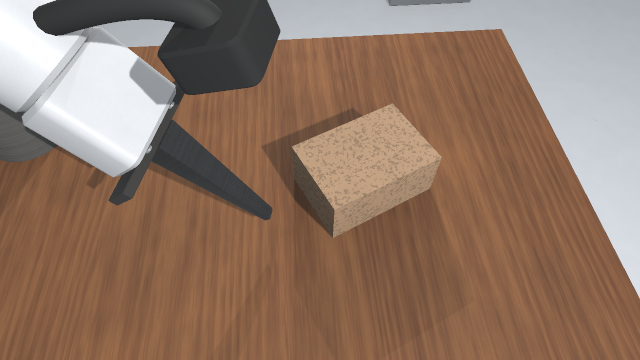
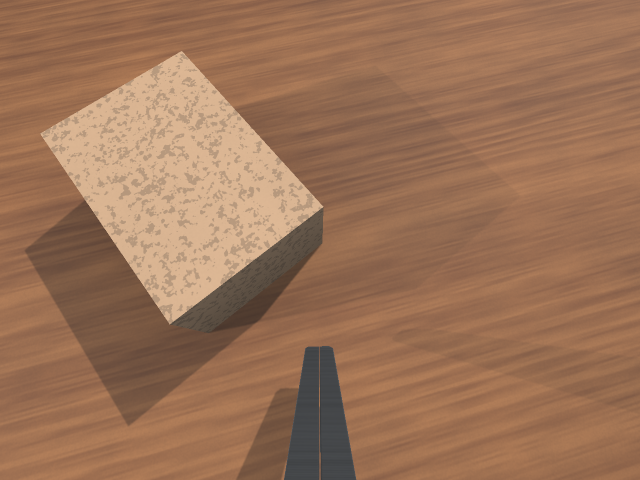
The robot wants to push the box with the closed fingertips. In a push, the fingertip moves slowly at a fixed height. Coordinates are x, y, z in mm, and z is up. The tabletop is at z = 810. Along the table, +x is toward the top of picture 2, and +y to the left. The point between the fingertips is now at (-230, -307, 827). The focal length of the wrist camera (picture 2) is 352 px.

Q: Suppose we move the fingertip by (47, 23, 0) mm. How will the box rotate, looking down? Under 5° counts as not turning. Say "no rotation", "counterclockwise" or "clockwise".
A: counterclockwise

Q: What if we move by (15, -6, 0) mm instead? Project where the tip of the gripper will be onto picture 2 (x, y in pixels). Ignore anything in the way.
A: (334, 308)

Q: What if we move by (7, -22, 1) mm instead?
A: (379, 329)

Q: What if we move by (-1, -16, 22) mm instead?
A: (371, 353)
